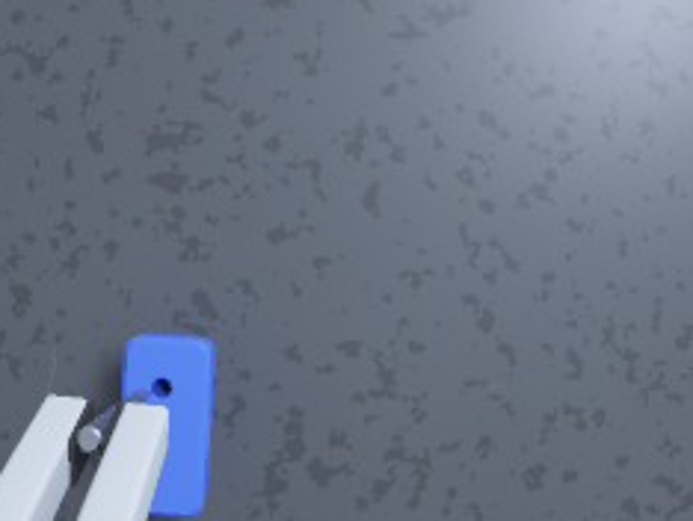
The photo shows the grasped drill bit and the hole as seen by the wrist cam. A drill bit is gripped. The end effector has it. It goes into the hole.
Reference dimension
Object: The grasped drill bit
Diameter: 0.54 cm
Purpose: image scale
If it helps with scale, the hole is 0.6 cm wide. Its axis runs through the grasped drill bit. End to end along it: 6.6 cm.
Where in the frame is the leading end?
x=144, y=395
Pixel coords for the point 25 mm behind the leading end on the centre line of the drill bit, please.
x=127, y=409
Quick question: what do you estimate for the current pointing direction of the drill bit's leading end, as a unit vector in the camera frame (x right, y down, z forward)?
[0.01, -0.16, 0.99]
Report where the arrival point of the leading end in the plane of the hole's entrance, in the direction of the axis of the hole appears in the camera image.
x=152, y=389
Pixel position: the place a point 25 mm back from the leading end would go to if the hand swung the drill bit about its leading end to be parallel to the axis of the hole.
x=127, y=409
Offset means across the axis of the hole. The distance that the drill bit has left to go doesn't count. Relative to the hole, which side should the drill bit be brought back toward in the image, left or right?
Right
